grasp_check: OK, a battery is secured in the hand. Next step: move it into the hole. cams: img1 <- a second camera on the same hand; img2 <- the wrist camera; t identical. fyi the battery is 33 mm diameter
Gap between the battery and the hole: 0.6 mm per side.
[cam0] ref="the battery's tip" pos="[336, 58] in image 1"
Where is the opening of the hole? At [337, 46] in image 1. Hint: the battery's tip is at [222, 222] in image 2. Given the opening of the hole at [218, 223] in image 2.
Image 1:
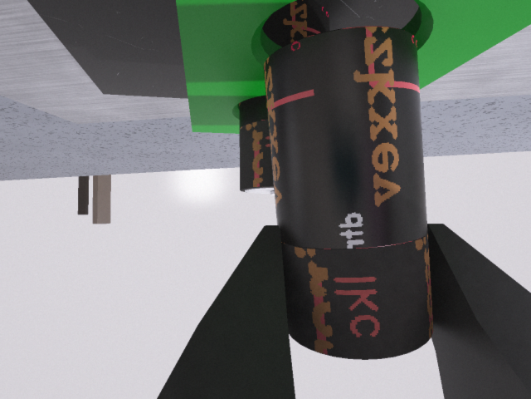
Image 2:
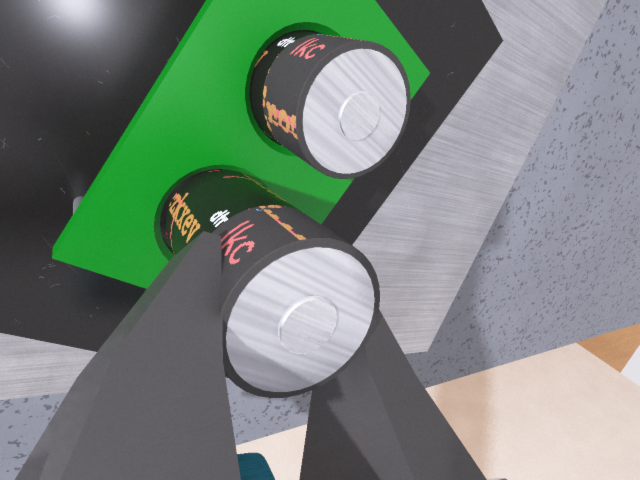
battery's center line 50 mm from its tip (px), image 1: [352, 277]
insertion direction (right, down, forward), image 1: [-0.01, -1.00, 0.05]
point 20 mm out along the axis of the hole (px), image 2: [238, 254]
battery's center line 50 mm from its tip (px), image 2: [283, 296]
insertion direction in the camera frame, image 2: [-0.47, -0.46, 0.76]
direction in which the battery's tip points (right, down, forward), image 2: [-0.45, -0.34, 0.82]
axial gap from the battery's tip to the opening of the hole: 2.2 mm
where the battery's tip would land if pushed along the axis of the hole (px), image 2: [220, 219]
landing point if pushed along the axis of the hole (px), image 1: [336, 49]
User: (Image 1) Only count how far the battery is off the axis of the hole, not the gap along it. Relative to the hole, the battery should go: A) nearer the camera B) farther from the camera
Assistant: A
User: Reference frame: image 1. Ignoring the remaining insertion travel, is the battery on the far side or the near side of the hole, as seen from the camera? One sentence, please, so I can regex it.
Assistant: It is on the far side.
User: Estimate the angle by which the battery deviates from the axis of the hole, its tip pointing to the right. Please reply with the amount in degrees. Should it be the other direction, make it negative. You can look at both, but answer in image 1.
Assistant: -3
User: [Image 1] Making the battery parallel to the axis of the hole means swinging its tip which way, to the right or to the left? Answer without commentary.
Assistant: right
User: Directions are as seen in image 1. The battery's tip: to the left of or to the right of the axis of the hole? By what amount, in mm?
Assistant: left, 0.2 mm
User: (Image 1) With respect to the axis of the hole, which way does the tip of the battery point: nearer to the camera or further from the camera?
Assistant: nearer
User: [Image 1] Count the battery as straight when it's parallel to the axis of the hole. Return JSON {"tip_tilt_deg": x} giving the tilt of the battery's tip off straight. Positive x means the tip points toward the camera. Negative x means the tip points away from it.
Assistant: {"tip_tilt_deg": 7}
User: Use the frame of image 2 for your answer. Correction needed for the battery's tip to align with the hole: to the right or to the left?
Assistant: left
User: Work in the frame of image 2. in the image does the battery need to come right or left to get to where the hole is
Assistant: left
